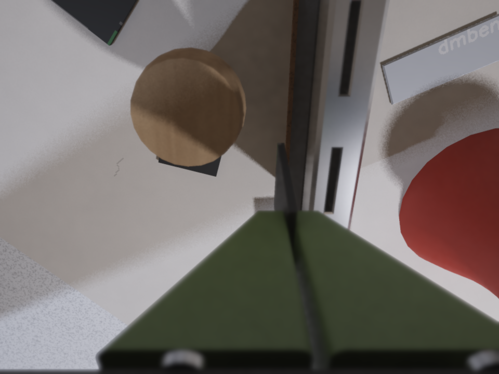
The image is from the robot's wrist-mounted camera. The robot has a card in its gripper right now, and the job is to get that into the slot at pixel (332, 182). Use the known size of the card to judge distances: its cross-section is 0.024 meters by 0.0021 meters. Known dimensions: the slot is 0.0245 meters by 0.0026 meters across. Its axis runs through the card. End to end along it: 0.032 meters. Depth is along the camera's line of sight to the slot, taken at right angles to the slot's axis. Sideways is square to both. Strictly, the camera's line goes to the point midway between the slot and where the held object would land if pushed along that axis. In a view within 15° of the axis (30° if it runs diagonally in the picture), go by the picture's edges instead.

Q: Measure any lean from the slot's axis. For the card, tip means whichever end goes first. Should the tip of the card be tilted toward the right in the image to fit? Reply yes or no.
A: no

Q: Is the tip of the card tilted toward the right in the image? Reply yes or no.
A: yes

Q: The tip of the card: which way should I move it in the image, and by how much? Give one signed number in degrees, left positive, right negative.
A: 3°

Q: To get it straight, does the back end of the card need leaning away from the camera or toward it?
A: Toward the camera

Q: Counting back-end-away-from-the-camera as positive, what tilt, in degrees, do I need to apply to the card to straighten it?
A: -8 degrees

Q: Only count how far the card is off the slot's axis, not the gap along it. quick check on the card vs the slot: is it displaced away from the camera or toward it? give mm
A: toward the camera, 11 mm

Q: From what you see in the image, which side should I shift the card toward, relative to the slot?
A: The right

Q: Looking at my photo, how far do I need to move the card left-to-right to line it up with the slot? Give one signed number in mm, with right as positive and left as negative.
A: +16 mm
